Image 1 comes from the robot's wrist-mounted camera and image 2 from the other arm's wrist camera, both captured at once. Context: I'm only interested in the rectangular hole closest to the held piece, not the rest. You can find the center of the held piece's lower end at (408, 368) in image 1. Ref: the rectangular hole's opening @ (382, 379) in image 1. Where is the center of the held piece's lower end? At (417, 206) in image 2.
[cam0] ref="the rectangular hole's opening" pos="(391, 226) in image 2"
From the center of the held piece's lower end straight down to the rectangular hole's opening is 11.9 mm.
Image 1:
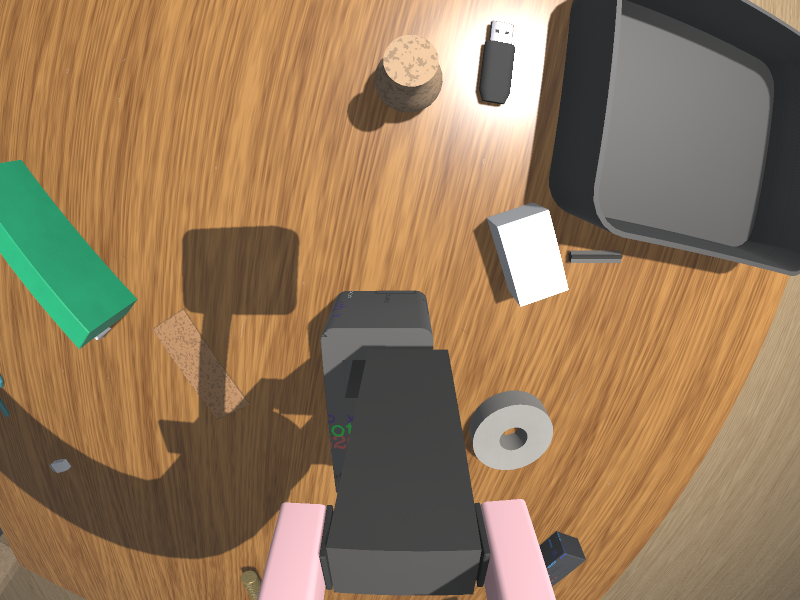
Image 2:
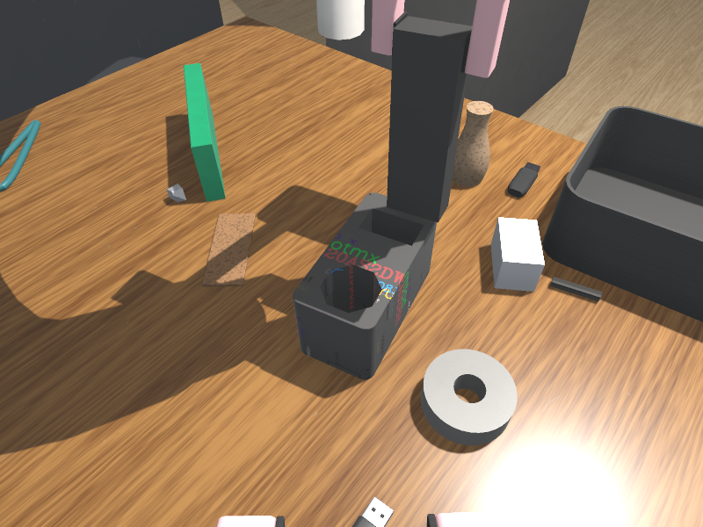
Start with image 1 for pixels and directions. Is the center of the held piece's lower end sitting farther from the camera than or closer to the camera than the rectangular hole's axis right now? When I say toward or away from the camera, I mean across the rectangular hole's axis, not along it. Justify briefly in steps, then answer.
Image 1: tip at (408, 368), rectangular hole at (382, 379)
Image 2: tip at (417, 206), rectangular hole at (391, 226)
Let g be the gap along the axis, d the offset away from image 1's camera, and s the offset to the right in image 1
s ≈ 11.8 mm
In image 1 it looks -5.8 mm out along the axis: 0.5 g + 0.87 d - 0.05 s = -5.8
In image 2 it looks 13.7 mm out along the axis: 0.73 g - 0.63 d - 0.27 s = 13.7
Solving: g = 12.0 mm, d = -12.9 mm
Answer: closer
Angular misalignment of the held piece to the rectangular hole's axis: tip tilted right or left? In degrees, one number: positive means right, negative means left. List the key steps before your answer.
Tip at (408, 368)
50 mm back along its center line: (406, 432)
If it were straight, that would be at (410, 436)
The difference has a component of 3.7 px left
At about 2.88 px/mm, that's 3.7 / 2.88 = 1.3 mm
Its back end leans asin(1.3 / 50) = 1° that way, so its tip points right
Answer: 1
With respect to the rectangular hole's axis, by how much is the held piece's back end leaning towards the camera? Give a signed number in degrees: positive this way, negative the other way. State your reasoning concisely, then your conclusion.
If it were straight, the held piece would be seen about 28° from end-on
It's seen about 27° from end-on
Its back end leans 28 - 27 = 1° closer to the camera, so its tip points farther from the camera
Answer: 1
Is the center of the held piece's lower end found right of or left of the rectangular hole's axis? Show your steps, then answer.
Tip at (408, 368), rectangular hole at (382, 379)
Gap along the axis ≈ 11.9 mm
Pushed straight in, it lands at (407, 356)
Its miss has a component of 24.8 px right
Scale that way ≈ 2.1 px/mm
Offset = 24.8 / 2.1 = 11.8 mm
Answer: right
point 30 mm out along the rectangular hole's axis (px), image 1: (379, 414)
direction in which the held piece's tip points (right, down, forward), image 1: [0.03, -0.31, 0.95]
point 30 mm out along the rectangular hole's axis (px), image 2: (393, 190)
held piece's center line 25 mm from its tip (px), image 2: (420, 174)
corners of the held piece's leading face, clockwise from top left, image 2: (398, 191), (448, 205), (438, 222), (386, 207)
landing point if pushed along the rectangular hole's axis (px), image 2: (415, 220)
